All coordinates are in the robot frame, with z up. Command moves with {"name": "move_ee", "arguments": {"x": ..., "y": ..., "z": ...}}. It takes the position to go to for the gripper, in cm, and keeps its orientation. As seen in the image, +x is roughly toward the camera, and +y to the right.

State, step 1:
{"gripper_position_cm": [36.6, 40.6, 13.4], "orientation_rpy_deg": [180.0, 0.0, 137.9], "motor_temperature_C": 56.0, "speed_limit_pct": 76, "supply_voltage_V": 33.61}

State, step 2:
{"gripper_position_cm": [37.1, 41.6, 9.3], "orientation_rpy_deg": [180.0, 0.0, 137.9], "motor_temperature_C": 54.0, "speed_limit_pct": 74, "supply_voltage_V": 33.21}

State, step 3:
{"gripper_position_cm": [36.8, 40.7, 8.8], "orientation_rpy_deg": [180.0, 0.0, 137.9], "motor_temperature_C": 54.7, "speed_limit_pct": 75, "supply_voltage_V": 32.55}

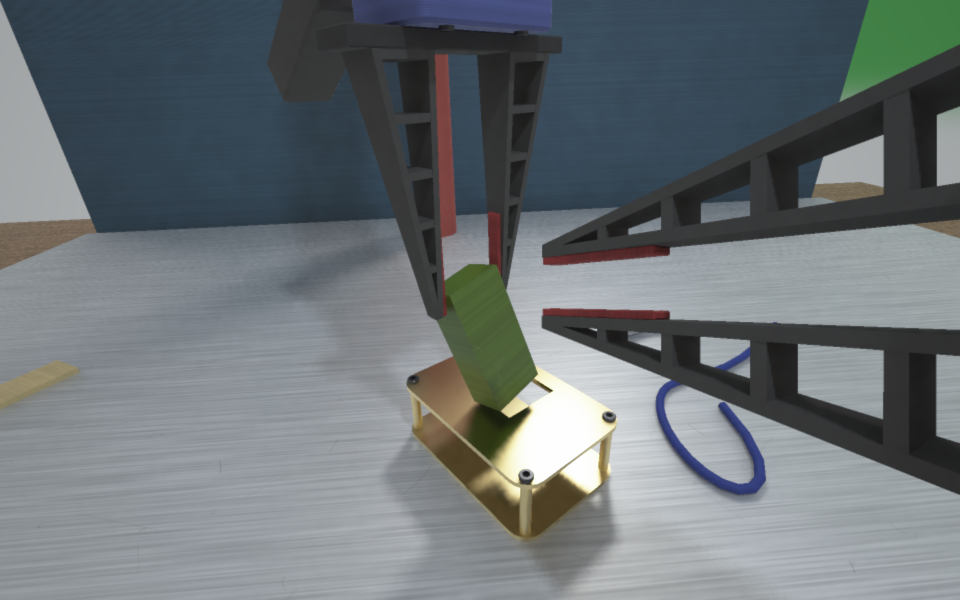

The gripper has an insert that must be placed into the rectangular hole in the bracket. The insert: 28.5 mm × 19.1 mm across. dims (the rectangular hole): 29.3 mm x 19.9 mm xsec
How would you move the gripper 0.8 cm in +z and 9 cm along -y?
{"name": "move_ee", "arguments": {"x": 36.8, "y": 31.7, "z": 9.6}}

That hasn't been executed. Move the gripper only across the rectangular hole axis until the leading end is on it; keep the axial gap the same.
{"name": "move_ee", "arguments": {"x": 36.3, "y": 41.2, "z": 8.8}}

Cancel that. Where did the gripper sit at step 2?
[37.1, 41.6, 9.3]
